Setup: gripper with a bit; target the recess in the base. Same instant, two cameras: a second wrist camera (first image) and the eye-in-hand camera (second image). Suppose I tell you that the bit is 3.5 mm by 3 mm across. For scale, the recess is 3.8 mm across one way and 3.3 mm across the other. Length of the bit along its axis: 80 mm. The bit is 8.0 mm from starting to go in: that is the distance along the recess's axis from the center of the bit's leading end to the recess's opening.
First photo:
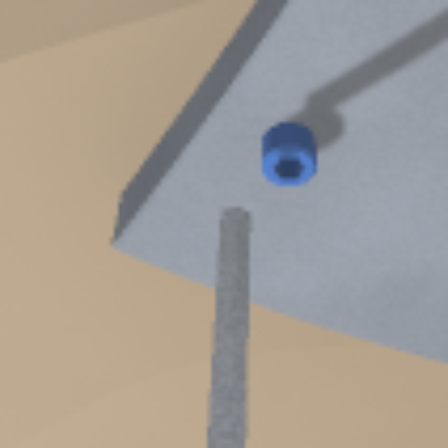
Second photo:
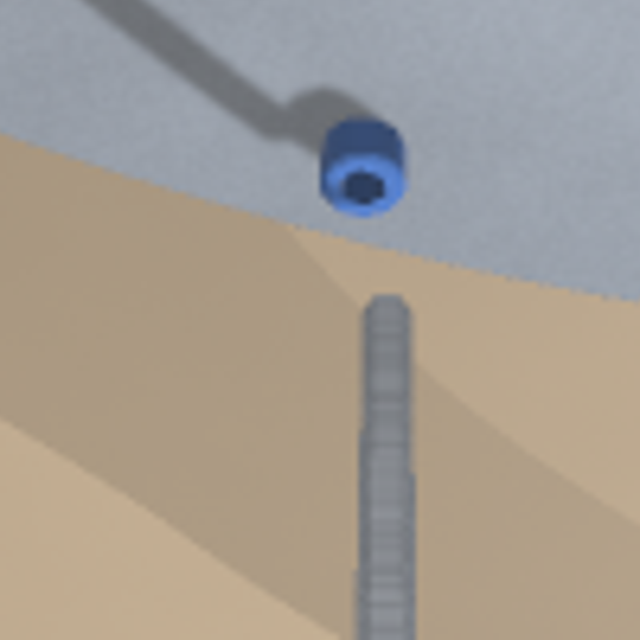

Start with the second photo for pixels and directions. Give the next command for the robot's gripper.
Roll the bit 19 deg clockwise, as seen from its rear end. Move the bit 2 mm to the left and 6 mm toward the viewer. Then push it straight in.
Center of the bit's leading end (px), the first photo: (235,216)
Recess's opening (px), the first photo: (289,168)
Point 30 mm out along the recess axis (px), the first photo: (295,350)
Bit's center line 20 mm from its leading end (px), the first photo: (230,341)
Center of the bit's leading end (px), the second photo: (387,308)
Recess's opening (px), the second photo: (362,188)
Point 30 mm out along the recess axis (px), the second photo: (355,468)
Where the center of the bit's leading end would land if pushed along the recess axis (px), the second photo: (387,243)
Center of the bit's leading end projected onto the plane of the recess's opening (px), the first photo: (237,173)
